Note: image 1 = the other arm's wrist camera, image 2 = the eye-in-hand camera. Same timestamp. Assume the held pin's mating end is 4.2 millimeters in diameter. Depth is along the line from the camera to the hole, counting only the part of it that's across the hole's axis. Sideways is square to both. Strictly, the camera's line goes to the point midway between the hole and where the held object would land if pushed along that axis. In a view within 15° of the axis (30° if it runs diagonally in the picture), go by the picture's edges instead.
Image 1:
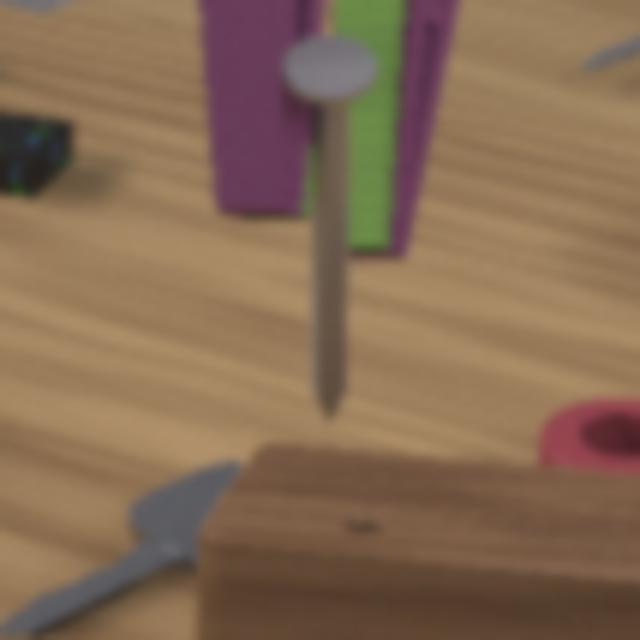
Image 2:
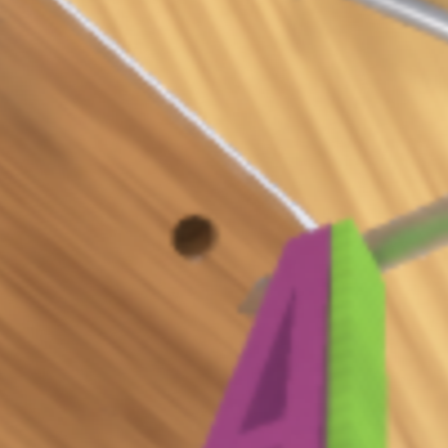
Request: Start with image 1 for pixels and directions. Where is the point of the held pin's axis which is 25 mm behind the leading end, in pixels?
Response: (329, 279)

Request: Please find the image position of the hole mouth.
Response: (364, 525)

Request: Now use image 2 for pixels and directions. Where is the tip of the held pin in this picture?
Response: (239, 310)

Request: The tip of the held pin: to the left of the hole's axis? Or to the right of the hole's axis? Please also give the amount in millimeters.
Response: 0 mm

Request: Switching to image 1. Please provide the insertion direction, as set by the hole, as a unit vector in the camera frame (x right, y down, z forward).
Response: [-0.07, 0.96, 0.27]

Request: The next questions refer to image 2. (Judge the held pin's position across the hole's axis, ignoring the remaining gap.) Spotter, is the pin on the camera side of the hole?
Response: No

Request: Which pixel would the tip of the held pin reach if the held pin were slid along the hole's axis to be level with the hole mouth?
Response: (218, 275)

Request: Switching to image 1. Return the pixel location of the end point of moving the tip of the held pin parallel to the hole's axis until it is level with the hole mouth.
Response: (325, 517)

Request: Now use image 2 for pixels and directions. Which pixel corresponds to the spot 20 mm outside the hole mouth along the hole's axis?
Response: (226, 292)

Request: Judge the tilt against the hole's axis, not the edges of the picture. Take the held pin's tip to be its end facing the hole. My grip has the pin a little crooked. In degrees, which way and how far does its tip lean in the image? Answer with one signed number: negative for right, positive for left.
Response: 31°

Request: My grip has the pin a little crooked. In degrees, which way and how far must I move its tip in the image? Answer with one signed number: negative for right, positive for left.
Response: -31°

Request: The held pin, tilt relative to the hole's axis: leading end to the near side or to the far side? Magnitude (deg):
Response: 14° to the far side

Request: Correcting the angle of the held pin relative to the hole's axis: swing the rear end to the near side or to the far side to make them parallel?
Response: far side

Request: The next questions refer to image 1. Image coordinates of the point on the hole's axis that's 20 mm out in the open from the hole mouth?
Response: (372, 366)

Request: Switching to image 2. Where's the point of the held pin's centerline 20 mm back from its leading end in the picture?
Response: (341, 266)

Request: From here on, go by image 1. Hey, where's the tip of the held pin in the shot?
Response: (329, 420)

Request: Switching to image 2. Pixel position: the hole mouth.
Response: (193, 237)
